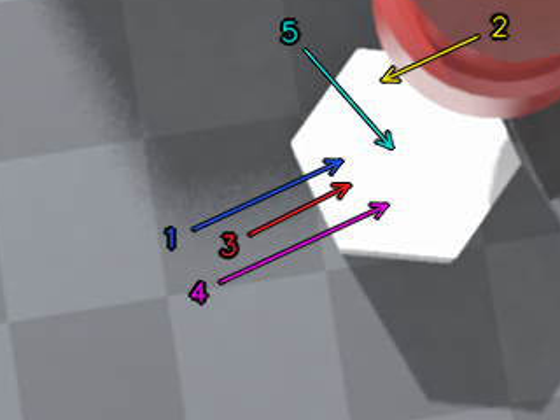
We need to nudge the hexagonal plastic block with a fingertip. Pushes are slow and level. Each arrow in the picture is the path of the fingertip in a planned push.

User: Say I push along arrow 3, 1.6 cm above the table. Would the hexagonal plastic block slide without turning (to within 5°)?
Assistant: Yes.
